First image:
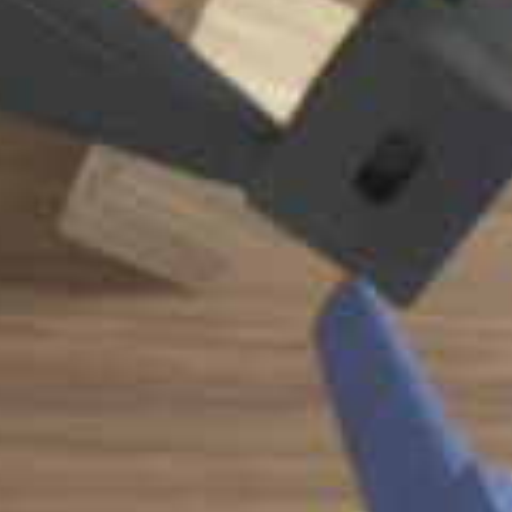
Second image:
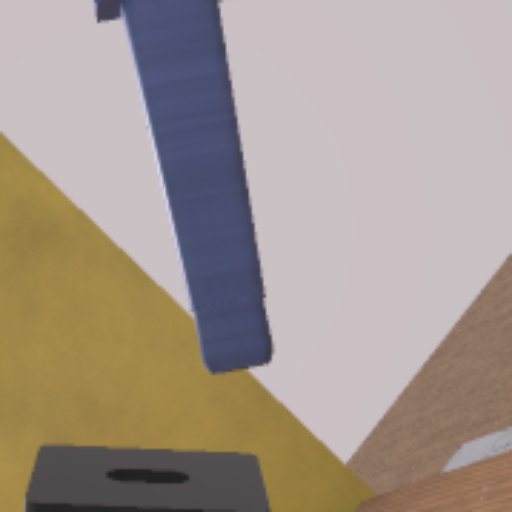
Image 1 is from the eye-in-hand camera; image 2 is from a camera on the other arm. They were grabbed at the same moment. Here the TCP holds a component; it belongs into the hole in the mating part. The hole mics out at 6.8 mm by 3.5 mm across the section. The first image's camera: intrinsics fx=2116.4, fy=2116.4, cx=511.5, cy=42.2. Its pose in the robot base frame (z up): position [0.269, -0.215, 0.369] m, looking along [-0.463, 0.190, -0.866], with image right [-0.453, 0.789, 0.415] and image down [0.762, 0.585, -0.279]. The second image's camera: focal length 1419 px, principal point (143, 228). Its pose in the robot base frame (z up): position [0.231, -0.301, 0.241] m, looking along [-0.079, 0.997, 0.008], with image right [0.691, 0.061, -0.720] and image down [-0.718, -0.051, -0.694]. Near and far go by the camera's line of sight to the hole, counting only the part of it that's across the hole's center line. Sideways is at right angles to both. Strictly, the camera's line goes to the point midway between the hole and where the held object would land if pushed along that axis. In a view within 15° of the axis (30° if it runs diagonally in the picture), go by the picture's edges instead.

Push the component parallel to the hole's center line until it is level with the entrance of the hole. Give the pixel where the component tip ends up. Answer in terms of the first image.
(361, 253)
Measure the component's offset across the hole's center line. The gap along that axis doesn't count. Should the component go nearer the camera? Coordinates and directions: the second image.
Yes
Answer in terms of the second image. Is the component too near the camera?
No
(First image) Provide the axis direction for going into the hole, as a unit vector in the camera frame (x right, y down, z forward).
[0.13, -0.34, 0.93]
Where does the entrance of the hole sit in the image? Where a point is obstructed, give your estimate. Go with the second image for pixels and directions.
(147, 476)
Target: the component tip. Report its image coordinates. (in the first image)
(337, 306)
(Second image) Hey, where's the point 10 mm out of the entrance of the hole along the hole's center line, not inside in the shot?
(153, 355)
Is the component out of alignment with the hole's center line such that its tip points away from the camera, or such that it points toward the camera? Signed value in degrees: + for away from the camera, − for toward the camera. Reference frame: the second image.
-19
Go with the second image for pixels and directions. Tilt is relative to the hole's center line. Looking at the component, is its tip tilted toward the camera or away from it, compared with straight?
toward
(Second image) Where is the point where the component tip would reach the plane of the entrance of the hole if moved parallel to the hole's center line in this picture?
(235, 471)
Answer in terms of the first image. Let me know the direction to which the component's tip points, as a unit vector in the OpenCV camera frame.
[-0.27, -0.34, 0.90]
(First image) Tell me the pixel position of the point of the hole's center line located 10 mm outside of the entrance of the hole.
(363, 223)
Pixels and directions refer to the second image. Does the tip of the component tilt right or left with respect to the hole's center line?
right
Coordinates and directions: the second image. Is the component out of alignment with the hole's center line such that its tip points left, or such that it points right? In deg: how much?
14 degrees right
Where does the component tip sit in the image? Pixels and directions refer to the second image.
(240, 368)
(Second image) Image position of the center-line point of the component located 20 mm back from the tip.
(195, 136)
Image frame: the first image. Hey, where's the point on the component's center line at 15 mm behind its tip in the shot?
(383, 411)
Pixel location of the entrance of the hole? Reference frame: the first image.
(390, 166)
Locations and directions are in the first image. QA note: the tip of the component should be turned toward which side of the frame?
Right
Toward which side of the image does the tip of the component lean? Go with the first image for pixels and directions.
Left
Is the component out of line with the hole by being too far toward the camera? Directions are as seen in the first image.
No
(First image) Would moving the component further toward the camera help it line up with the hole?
Yes
